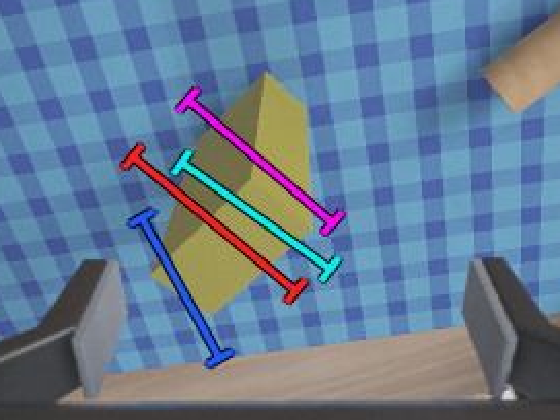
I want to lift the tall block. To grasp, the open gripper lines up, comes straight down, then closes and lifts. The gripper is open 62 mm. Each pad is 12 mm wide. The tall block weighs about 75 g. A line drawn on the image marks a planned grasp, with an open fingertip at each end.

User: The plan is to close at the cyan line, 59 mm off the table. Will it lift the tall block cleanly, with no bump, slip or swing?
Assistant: Yes.
